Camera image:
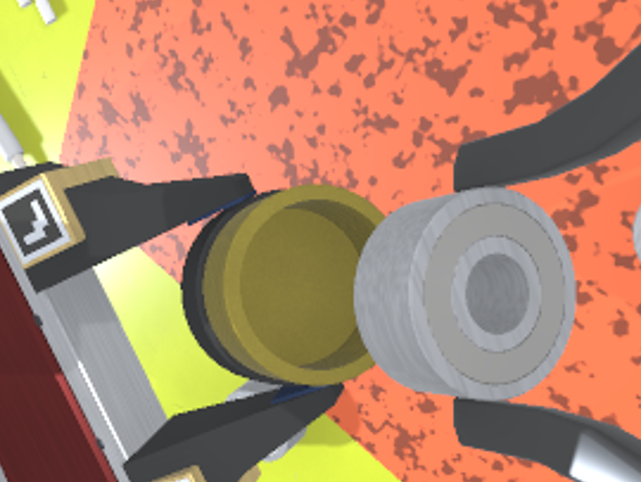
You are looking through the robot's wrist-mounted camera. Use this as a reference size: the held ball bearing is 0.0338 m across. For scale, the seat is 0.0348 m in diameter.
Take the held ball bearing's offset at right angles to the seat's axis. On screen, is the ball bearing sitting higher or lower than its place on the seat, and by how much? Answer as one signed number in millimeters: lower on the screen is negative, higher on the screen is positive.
-3.5 mm
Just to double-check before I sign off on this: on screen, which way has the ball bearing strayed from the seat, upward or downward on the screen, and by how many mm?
Downward, 3.5 mm
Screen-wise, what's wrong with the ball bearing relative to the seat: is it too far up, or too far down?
It's too far down on the screen.
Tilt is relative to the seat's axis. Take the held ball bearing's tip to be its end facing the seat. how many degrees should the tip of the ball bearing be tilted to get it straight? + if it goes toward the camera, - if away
-7°
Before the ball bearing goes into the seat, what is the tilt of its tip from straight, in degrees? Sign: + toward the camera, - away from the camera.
+7°
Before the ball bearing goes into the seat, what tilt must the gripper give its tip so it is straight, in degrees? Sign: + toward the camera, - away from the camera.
-7°
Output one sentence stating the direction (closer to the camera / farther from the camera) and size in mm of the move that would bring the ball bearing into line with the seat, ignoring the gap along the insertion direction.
Move it 10.0 mm closer to the camera.
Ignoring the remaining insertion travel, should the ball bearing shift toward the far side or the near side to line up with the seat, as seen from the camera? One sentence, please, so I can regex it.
It should shift toward the near side.
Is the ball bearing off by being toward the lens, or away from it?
Away from the lens, 10.0 mm.
